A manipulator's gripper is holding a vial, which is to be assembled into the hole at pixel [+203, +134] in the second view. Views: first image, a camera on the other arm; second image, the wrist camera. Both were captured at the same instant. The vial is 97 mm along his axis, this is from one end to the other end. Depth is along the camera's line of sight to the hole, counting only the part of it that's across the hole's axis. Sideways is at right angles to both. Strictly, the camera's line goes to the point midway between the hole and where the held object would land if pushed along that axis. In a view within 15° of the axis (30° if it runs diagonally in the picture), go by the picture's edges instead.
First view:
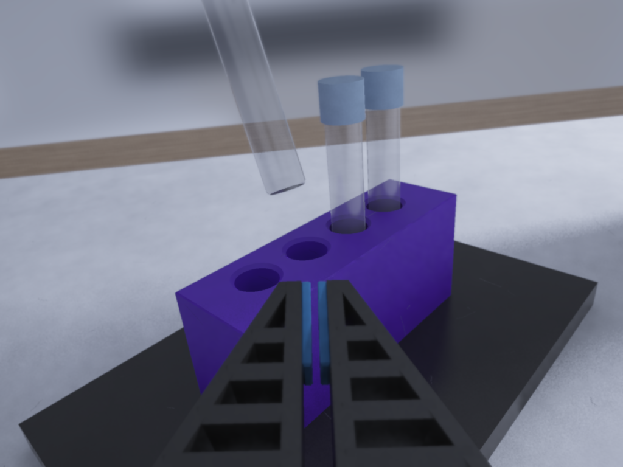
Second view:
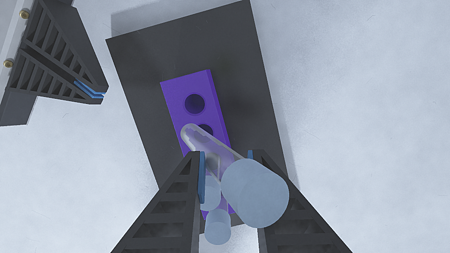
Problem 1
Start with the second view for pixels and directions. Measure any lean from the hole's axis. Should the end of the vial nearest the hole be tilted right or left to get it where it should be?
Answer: right

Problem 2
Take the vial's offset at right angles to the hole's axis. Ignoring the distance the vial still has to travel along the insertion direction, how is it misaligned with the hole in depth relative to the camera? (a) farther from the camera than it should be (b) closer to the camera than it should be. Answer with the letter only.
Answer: b

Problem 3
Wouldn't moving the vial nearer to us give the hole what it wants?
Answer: No

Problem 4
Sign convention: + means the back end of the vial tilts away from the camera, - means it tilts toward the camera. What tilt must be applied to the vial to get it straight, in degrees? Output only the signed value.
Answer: +11.1

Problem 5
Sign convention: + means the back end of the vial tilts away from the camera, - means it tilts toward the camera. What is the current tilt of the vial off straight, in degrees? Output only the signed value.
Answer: -11.1

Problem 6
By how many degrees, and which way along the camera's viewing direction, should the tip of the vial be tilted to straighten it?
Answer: 11.1° toward the camera

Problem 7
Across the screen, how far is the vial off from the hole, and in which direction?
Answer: 8.5 mm to the left

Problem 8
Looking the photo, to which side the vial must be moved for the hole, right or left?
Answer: Right

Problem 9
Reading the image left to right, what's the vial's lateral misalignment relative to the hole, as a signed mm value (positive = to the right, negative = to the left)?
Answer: -8.5 mm
